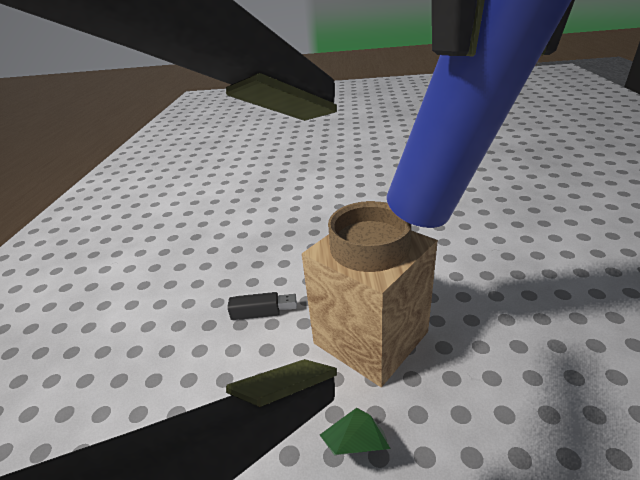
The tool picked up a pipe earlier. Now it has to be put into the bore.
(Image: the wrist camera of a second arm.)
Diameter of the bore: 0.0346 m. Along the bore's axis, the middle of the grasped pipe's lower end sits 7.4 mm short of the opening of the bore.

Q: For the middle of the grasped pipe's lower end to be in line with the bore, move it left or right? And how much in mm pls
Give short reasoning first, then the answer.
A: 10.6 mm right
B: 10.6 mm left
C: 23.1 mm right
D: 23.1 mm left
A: Leading end at (418, 204), bore at (369, 221)
Gap along the axis ≈ 7.4 mm
Pushed straight in, it lands at (417, 217)
Its miss has a component of 48.1 px right
Scale that way ≈ 2.08 px/mm
Offset = 48.1 / 2.08 = 23.1 mm
Final answer: D
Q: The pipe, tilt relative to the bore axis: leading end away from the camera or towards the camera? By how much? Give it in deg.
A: away, 9°
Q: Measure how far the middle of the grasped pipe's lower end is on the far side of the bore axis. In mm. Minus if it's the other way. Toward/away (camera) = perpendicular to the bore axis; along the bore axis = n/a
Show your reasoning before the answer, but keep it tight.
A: Leading end at (418, 204), bore at (369, 221)
Gap along the axis ≈ 7.4 mm
Pushed straight in, it lands at (417, 217)
Its miss has a component of 4.6 px away from the camera
Scale that way ≈ 1.1 px/mm
Offset = 4.6 / 1.1 = 4.2 mm
Final answer: 4.2
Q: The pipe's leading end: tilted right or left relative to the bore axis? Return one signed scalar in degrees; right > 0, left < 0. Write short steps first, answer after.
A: Leading end at (418, 204)
50 mm back along its center line: (463, 108)
If it were straight, that would be at (425, 97)
The difference has a component of 36.6 px right
At about 2.62 px/mm, that's 36.6 / 2.62 = 14.0 mm
Its back end leans asin(14.0 / 50) = 16° that way, so its leading end points left
Final answer: -16
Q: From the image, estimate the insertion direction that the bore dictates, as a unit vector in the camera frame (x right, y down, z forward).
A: [0.08, 0.82, 0.57]
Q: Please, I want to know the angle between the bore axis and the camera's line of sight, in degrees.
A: 57°
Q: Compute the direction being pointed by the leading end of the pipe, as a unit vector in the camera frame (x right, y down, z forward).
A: [-0.17, 0.68, 0.71]
